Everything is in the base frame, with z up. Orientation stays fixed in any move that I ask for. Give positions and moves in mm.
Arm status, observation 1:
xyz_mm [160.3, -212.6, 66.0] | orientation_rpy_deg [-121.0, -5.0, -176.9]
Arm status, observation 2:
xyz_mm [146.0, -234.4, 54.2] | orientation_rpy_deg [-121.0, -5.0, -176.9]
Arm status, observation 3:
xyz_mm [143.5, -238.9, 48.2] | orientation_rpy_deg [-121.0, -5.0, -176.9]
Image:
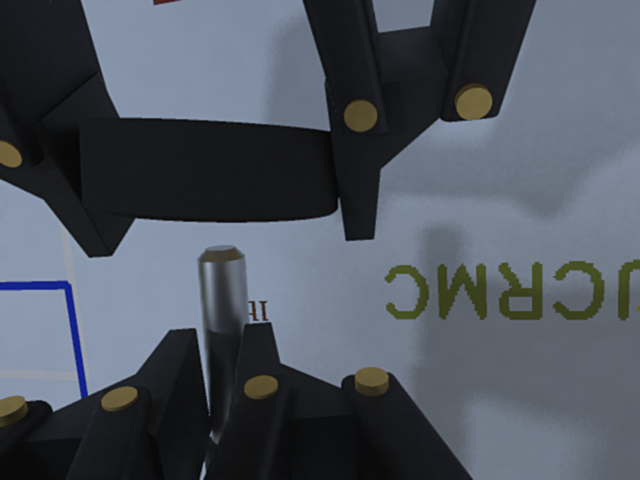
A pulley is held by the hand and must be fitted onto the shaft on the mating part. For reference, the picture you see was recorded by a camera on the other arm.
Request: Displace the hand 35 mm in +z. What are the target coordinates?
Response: [143.5, -238.9, 83.2]
